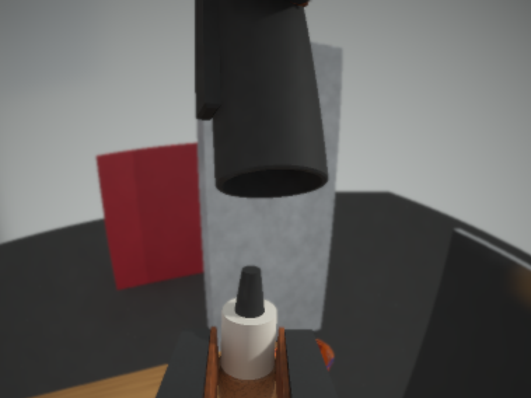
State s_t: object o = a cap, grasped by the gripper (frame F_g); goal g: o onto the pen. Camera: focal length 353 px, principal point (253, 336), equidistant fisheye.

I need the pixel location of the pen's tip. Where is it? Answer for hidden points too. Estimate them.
(251, 269)

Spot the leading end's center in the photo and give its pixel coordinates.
(272, 185)

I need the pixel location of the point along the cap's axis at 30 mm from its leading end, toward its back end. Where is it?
(258, 34)

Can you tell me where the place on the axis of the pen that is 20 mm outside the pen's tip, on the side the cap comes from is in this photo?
(255, 178)

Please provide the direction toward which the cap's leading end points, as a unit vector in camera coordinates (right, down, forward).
[0.06, 0.99, 0.14]

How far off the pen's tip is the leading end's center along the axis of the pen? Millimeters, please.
22.0 mm

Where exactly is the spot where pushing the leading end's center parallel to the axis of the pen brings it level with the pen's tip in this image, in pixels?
(264, 308)

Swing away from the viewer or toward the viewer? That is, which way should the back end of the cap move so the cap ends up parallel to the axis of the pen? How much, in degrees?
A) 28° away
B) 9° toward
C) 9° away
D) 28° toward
D

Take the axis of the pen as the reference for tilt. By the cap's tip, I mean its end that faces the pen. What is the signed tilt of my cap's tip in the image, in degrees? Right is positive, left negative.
7°

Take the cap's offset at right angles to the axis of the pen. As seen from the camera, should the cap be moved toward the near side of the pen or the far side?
far
